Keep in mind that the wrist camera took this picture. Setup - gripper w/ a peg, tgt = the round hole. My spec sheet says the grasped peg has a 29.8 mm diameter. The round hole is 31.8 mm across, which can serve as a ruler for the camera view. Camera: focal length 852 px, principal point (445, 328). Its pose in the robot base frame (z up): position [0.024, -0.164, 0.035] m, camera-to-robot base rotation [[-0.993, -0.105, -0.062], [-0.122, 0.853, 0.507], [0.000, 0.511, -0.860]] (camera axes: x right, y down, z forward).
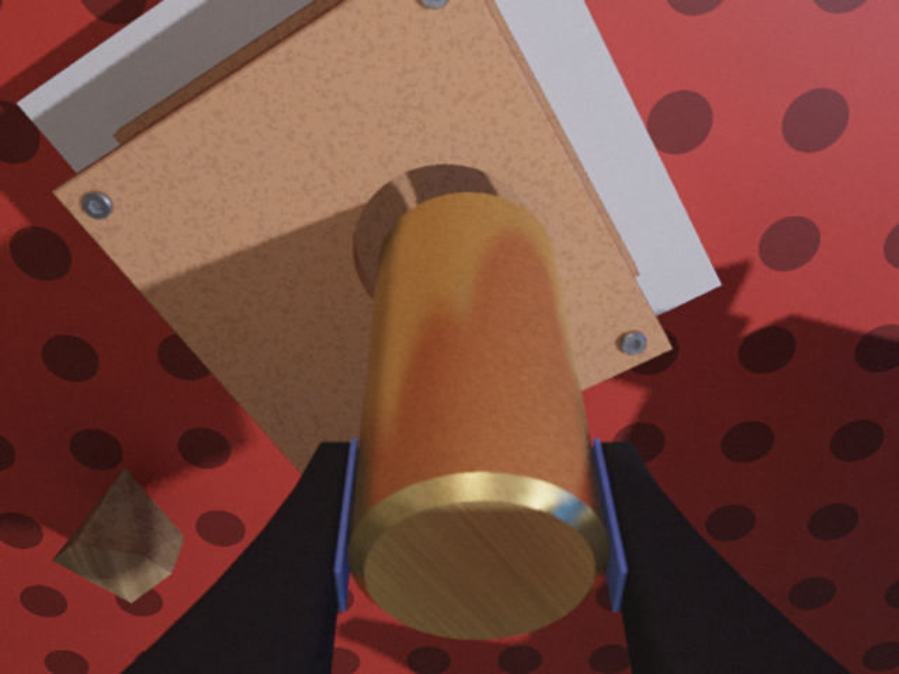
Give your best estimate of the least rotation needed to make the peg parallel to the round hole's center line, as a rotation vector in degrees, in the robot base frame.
[8, 1, 0]

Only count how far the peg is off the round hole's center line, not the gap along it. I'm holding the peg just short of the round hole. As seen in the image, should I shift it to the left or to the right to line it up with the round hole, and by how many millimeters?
To the left, 3.6 mm

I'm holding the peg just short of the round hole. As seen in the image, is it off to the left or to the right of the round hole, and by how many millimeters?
To the right, 3.6 mm

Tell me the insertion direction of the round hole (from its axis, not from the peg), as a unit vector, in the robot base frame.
[0.00, 0.00, -1.00]

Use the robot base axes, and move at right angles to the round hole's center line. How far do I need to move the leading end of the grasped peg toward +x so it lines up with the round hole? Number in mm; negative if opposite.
3.7

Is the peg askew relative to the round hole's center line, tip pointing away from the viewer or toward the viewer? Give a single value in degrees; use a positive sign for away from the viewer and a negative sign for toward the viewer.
-8

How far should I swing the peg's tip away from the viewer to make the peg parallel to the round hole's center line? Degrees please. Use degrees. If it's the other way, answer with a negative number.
8

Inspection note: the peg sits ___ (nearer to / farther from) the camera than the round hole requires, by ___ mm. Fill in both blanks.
Farther from, 0.8 mm
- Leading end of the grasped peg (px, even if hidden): (466, 264)
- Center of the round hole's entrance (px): (445, 252)
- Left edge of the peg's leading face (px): (390, 266)
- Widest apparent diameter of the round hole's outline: 184 px
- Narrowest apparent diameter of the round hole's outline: 166 px
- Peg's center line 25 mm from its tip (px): (470, 360)
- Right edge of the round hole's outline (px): (537, 250)
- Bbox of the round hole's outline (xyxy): [353, 164, 537, 331]
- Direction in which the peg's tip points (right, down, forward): [0.00, -0.62, 0.78]
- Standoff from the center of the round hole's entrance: 3.1 mm
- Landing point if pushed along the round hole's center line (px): (466, 256)
